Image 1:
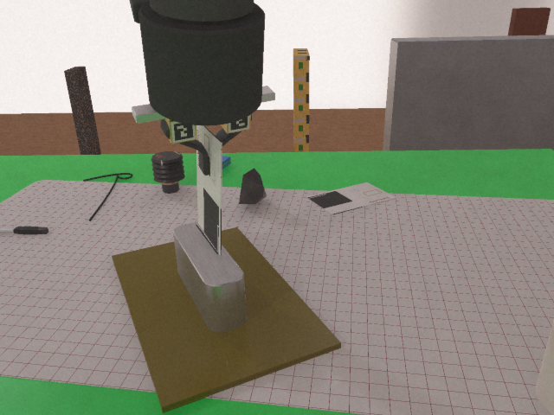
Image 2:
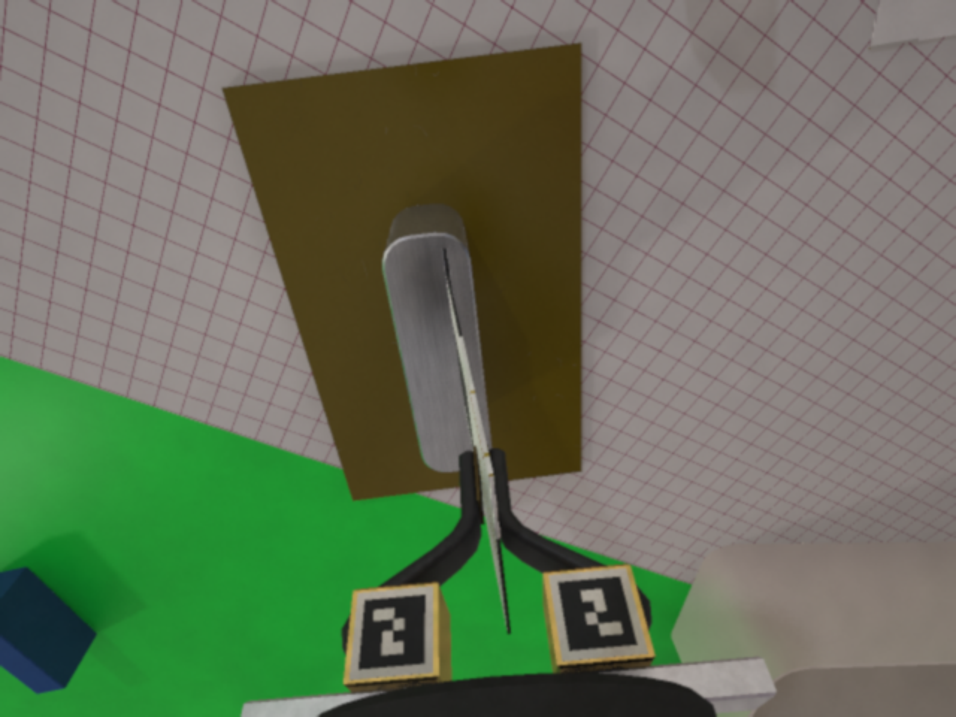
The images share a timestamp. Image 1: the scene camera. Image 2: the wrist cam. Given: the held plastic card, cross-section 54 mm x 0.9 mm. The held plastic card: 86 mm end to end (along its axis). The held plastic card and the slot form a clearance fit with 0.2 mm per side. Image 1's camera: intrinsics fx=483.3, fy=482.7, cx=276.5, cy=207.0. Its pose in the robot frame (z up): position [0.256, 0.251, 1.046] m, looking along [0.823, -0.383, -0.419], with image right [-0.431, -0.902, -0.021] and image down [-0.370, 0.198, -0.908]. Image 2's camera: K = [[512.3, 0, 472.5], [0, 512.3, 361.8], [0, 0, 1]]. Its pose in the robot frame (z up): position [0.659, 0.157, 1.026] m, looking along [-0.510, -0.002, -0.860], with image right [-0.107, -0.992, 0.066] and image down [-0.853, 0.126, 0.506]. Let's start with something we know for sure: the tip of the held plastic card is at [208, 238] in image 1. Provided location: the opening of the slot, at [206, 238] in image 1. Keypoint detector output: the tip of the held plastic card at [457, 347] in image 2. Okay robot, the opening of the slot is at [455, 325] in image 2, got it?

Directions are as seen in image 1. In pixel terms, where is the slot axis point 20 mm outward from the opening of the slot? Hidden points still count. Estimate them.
[204, 215]

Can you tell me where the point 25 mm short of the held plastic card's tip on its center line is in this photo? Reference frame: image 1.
[208, 209]

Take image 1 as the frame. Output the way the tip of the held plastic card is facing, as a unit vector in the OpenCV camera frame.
[-0.06, 0.89, 0.44]

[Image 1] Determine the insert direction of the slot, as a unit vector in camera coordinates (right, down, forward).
[0.02, 0.91, 0.42]

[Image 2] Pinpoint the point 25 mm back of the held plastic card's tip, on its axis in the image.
[466, 390]

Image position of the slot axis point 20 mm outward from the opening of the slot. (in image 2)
[457, 354]

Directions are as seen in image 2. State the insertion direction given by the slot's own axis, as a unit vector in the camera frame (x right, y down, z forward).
[-0.07, -0.51, 0.86]

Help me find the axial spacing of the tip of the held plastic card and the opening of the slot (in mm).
3.5

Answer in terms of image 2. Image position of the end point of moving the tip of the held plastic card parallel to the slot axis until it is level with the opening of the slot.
[457, 342]

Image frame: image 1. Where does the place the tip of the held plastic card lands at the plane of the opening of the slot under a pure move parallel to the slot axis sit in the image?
[209, 242]

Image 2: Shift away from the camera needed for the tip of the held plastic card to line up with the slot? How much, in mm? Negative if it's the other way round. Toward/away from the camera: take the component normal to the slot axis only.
-6.8

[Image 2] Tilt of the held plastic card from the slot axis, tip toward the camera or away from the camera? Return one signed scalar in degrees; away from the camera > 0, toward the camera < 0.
-3

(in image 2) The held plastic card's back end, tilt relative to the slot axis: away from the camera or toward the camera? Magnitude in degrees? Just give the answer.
3 degrees away

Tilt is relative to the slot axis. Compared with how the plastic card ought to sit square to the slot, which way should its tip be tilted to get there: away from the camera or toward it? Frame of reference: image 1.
Toward it

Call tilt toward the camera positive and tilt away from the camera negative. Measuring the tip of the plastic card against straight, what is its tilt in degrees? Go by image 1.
-2°

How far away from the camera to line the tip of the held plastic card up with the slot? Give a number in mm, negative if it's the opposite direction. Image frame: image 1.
6.5

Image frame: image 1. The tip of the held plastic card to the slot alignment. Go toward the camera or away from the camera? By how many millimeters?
6.5 mm away
